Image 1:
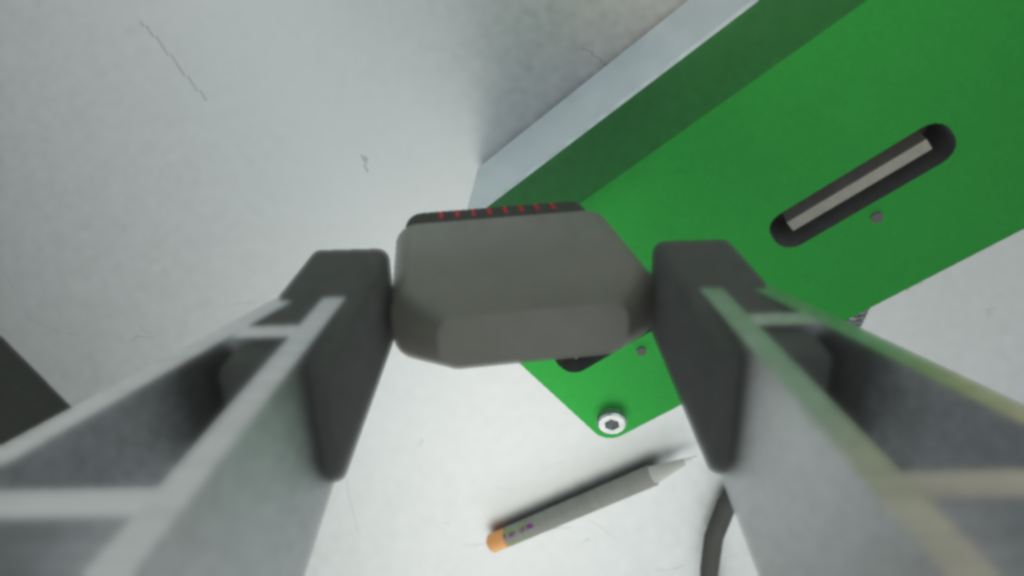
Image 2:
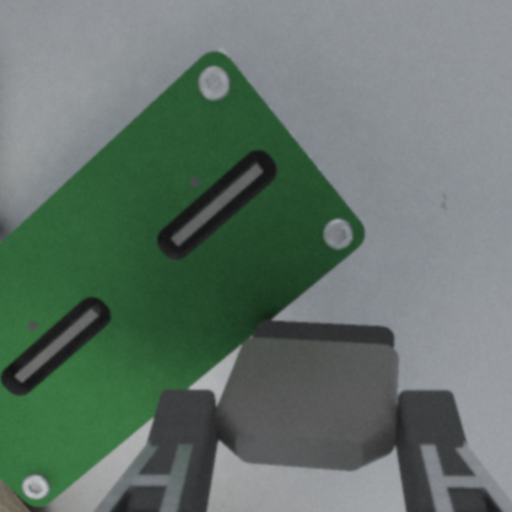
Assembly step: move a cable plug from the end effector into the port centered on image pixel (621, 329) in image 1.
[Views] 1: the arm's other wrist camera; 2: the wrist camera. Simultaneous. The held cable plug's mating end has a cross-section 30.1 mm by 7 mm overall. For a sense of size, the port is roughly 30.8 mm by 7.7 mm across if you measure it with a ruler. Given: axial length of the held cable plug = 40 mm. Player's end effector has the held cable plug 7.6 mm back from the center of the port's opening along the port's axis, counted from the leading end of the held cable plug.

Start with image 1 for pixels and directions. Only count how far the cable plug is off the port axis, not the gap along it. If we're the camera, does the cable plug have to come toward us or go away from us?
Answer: away from us
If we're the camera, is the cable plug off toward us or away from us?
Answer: toward us
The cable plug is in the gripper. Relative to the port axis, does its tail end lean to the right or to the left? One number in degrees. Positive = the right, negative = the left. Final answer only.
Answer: 12
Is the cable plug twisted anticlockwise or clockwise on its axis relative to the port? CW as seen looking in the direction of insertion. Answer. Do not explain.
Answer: clockwise
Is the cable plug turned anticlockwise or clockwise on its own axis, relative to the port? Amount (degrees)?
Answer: 39° clockwise
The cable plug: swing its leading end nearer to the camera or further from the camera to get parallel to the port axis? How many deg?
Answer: 12° nearer
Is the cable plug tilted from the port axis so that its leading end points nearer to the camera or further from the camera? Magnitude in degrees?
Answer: 12° further
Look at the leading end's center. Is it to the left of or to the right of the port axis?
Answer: left
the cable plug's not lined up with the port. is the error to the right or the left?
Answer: to the left
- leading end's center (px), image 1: [496, 226]
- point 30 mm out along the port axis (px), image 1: [631, 446]
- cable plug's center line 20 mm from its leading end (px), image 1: [512, 271]
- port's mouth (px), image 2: [216, 206]
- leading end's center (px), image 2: [324, 336]
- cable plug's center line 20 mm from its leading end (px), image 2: [313, 387]
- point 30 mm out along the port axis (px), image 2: [210, 230]
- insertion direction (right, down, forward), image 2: [-0.06, -0.34, 0.94]
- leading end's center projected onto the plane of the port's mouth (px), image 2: [321, 326]
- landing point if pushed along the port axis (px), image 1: [500, 205]
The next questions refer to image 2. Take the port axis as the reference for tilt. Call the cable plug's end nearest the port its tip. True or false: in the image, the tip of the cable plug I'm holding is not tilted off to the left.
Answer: True
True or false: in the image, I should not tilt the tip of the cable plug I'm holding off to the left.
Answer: False
